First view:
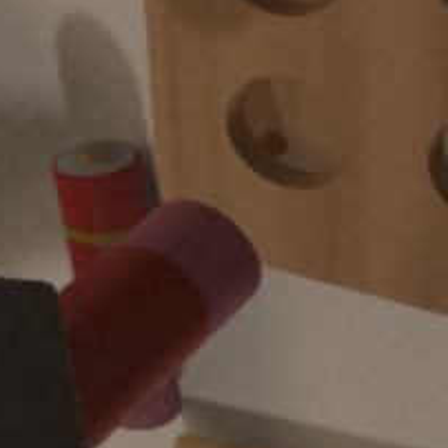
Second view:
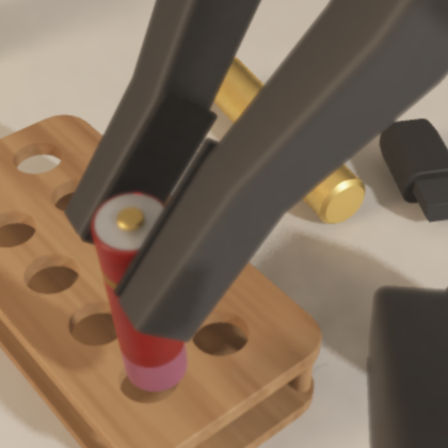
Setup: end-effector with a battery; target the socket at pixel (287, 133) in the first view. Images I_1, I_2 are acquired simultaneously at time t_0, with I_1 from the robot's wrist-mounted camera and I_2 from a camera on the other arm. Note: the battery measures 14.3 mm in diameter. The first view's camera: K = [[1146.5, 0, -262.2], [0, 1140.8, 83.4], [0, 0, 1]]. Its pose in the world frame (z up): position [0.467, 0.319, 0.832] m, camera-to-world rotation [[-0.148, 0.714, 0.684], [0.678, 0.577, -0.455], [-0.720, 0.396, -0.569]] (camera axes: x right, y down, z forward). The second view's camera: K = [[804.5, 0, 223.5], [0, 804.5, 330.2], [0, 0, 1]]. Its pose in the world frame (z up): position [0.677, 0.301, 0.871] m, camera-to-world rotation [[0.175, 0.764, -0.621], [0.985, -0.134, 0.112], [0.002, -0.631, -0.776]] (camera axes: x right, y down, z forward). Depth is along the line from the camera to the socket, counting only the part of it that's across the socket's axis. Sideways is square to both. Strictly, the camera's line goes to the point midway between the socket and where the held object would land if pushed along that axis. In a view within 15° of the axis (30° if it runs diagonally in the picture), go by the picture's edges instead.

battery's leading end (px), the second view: (156, 364)
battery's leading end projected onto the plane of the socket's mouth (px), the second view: (160, 404)
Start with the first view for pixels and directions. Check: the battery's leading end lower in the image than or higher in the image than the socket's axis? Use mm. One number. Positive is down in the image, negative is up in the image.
3
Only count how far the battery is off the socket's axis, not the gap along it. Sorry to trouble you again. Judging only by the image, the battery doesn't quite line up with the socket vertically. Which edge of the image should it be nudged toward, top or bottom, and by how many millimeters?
Top, 3 mm
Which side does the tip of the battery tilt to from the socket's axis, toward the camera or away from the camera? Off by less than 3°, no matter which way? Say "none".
toward
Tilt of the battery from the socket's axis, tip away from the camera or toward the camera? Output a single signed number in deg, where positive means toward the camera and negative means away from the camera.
6
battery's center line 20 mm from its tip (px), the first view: (102, 343)
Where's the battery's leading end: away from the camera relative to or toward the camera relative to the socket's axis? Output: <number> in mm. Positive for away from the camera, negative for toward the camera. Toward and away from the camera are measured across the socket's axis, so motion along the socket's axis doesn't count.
8
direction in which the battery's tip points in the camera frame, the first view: [0.76, -0.44, 0.48]
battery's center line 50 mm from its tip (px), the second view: (131, 221)
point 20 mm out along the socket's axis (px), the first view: (207, 208)
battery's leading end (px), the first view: (205, 250)
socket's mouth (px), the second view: (148, 378)
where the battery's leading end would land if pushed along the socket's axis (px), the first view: (268, 188)
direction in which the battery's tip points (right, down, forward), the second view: [0.02, 0.54, 0.84]
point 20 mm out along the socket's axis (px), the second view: (142, 327)
